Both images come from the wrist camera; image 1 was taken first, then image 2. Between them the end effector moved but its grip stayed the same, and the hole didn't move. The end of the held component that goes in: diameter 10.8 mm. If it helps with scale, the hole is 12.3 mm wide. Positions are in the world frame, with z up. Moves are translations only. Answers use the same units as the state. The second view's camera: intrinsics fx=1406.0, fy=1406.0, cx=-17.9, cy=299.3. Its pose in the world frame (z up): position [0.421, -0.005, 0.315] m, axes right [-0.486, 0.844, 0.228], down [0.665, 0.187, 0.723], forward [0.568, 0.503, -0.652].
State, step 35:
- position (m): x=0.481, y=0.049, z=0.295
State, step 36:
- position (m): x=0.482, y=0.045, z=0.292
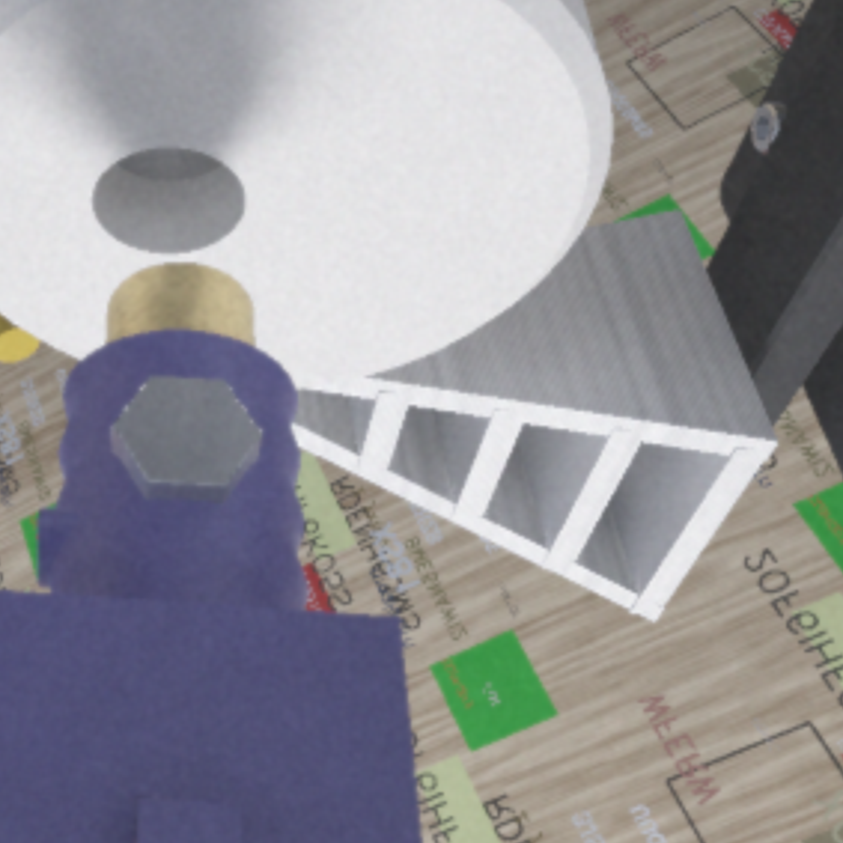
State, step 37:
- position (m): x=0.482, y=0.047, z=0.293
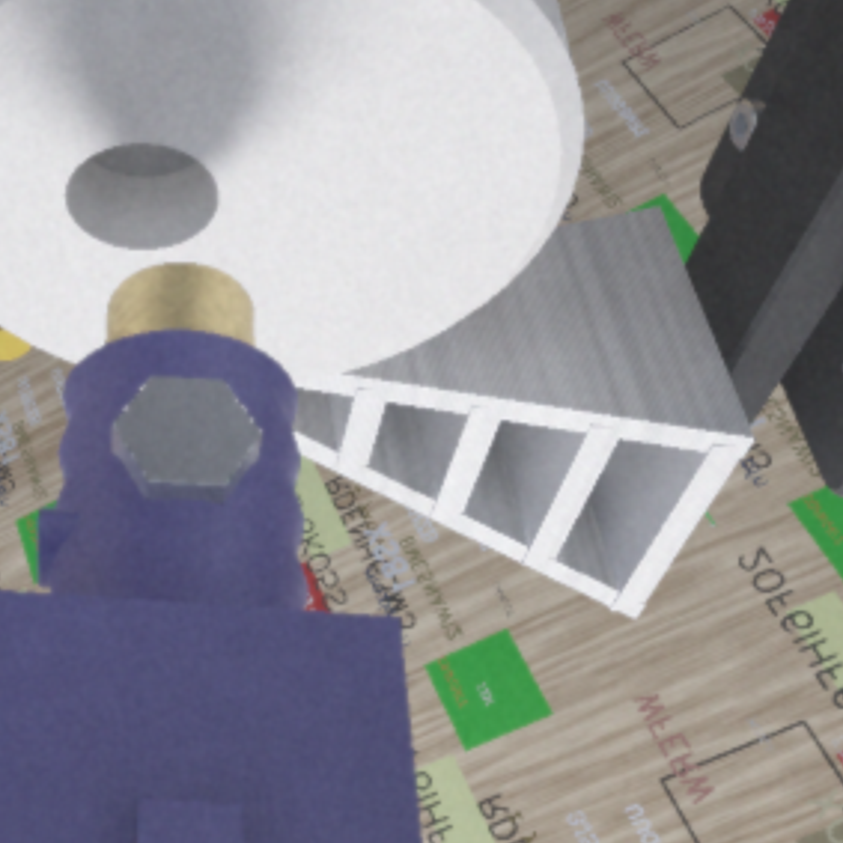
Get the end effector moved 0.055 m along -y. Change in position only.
x=0.000, y=-0.055, z=0.000
